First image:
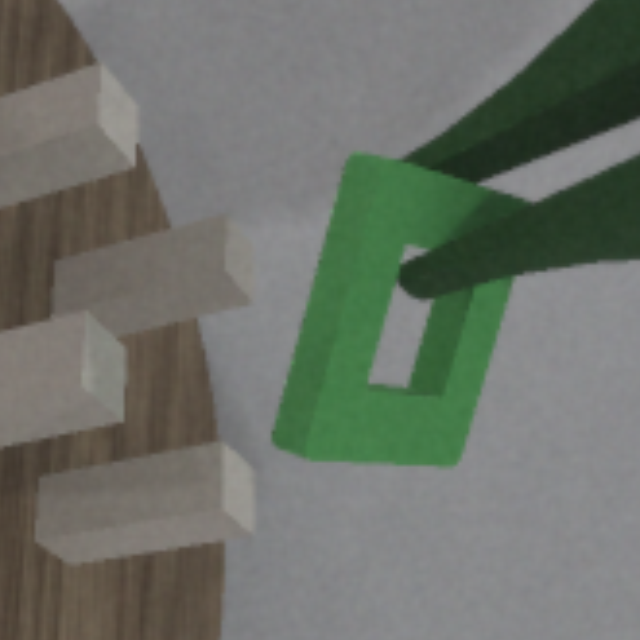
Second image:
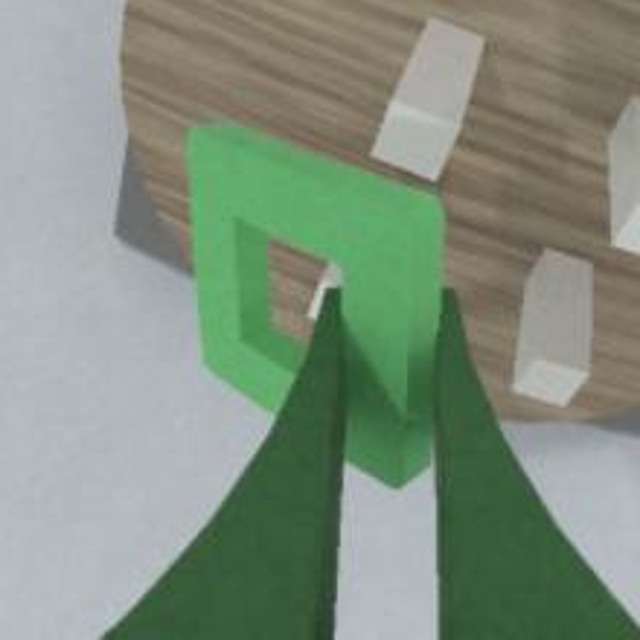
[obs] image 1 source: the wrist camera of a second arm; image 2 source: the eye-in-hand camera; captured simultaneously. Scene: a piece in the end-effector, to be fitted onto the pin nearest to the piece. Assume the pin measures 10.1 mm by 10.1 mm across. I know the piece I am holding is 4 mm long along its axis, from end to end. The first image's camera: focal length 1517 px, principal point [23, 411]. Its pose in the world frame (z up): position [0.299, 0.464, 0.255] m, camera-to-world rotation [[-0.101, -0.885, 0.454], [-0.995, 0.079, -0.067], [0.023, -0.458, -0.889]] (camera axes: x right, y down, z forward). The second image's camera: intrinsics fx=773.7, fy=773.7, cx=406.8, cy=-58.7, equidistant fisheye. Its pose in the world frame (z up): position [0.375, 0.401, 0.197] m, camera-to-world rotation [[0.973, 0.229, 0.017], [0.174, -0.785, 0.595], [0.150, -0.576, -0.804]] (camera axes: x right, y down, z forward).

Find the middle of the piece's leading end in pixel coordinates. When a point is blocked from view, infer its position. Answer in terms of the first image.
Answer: [389, 314]

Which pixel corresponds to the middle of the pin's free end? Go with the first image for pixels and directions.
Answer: [104, 366]

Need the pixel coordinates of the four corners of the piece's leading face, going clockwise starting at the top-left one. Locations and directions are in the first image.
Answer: [347, 148], [500, 195], [424, 455], [266, 446]

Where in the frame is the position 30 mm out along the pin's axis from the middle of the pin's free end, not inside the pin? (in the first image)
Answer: [344, 310]

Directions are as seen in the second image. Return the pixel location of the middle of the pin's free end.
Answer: [414, 141]

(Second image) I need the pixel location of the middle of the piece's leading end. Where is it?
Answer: [319, 293]

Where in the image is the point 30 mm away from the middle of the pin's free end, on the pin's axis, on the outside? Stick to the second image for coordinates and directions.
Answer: [359, 285]

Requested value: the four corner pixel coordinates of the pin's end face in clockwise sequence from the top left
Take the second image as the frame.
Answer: [391, 99], [460, 127], [436, 181], [370, 155]

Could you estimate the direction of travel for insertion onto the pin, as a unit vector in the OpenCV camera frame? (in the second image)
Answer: [0.20, -0.30, 0.93]

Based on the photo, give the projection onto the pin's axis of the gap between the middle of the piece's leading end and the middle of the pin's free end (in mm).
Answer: 35.9 mm

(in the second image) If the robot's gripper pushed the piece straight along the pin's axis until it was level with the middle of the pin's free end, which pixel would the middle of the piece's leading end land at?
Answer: [396, 117]

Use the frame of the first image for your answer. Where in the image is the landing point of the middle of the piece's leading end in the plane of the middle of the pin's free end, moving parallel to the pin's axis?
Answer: [92, 382]

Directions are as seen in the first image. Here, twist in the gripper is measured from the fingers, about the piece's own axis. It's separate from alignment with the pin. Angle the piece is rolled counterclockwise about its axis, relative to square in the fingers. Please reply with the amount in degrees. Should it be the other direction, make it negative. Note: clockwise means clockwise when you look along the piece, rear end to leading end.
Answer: -2

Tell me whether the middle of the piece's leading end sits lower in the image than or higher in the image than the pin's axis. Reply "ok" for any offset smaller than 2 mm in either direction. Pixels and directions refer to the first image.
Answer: ok

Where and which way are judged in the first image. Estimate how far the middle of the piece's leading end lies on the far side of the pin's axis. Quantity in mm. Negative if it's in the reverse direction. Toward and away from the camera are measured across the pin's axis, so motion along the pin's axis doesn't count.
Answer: -4.2

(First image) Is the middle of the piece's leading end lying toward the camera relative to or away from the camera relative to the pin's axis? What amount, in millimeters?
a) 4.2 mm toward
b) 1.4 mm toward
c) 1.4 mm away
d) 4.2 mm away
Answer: a

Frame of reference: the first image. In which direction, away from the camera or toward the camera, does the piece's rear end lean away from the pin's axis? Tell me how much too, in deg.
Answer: toward, 20 degrees

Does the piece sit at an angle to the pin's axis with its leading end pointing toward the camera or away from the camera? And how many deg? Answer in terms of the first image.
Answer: away, 20 degrees

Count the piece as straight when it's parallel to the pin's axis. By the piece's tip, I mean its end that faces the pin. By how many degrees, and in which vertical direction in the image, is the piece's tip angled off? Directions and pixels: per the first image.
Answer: 25° up

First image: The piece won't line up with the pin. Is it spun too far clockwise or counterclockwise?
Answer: It's spun 23° too far counterclockwise.

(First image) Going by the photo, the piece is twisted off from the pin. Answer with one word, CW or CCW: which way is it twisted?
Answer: CCW
